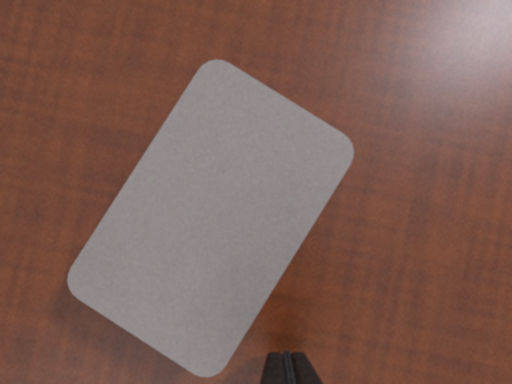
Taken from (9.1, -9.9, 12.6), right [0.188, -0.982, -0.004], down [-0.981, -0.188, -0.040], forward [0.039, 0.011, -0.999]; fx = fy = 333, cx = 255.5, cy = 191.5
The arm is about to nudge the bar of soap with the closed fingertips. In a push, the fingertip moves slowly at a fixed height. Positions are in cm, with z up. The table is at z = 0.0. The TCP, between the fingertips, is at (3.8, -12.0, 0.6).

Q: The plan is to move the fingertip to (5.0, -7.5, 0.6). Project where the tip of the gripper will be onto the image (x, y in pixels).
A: (170, 302)

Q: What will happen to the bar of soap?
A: It slides, and turns clockwise by about 30° (seen from above).

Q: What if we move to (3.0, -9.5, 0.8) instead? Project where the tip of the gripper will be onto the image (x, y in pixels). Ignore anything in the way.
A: (213, 373)
